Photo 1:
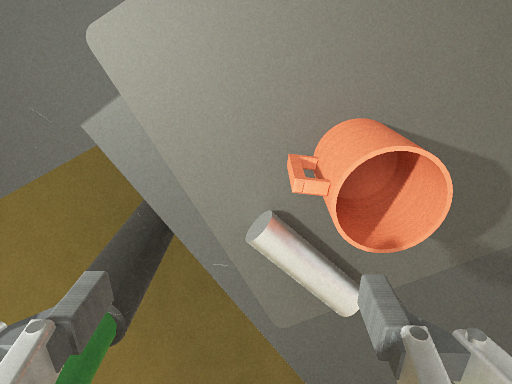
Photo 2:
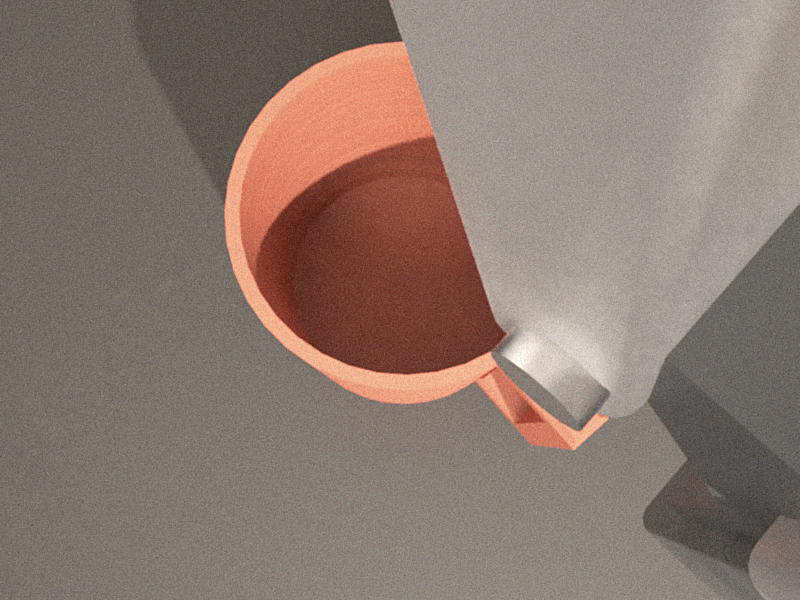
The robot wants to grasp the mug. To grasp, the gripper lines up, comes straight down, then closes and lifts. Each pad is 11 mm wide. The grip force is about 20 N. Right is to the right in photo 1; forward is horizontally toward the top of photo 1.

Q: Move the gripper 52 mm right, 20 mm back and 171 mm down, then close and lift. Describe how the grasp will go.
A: It's held firmly, and lifts cleanly.

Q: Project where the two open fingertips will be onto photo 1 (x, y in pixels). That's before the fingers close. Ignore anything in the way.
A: (260, 172) and (362, 173)

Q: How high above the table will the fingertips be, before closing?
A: 52 mm

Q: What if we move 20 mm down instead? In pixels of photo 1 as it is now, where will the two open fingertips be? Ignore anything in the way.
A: (132, 253) and (345, 256)

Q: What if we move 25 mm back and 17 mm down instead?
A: (139, 305) and (340, 308)
